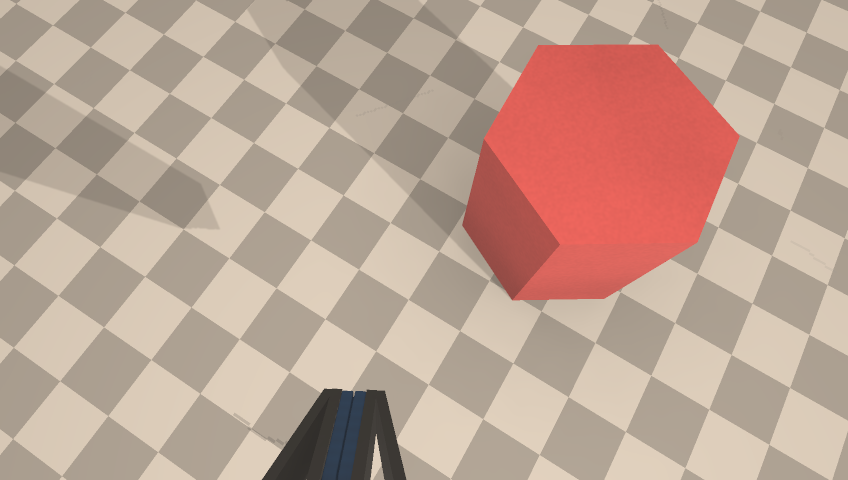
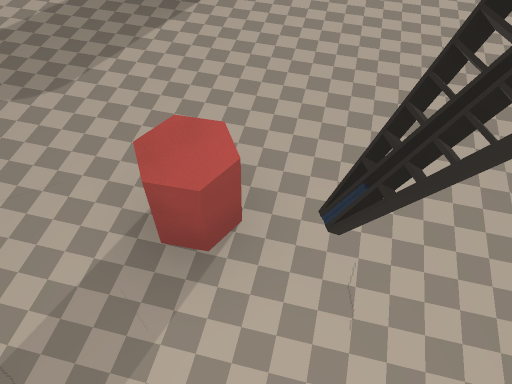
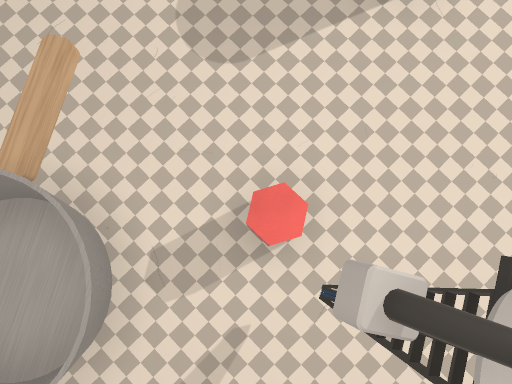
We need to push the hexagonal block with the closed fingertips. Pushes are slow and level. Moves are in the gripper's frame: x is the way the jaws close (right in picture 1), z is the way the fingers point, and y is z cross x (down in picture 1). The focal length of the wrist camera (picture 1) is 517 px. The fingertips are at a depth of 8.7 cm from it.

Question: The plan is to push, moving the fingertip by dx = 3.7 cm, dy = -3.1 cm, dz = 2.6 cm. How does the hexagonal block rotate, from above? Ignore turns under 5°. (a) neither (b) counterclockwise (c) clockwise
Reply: a
